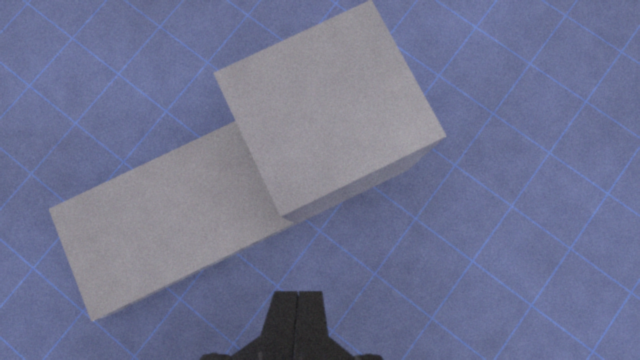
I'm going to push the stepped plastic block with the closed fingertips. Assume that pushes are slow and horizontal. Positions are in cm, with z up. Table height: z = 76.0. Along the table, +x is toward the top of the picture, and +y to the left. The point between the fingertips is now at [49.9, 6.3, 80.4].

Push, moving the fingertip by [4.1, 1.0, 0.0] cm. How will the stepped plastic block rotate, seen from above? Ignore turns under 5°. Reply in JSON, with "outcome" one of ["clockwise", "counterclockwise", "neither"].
{"outcome": "neither"}

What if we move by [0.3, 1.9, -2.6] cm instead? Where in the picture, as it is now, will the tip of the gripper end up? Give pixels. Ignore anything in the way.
[256, 286]

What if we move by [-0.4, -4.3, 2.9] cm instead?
[458, 340]

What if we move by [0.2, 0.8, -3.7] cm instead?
[287, 285]
